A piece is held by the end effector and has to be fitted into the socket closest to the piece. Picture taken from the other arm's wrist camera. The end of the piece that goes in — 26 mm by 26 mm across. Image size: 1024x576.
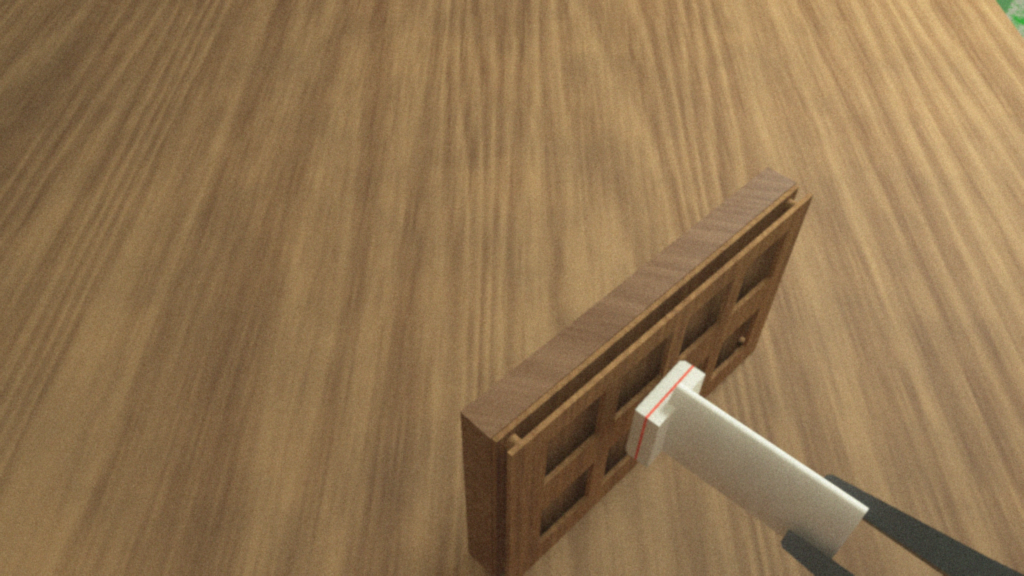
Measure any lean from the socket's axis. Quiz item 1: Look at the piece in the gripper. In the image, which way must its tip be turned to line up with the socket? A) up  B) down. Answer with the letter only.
A
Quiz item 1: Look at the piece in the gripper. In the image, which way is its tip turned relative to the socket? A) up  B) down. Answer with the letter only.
B
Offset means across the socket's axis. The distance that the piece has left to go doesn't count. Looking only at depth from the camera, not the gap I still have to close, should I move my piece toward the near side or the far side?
Toward the far side.
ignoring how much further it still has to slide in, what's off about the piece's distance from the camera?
it's too close
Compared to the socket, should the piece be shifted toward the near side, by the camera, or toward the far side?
Toward the far side, 5.4 mm.
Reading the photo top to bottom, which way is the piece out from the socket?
Toward the bottom
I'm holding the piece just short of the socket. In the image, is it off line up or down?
down
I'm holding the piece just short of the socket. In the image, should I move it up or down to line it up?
up
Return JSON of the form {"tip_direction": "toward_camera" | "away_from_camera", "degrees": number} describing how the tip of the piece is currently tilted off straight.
{"tip_direction": "toward_camera", "degrees": 3.1}
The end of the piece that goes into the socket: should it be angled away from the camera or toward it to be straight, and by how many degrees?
Away from the camera, 3.1°
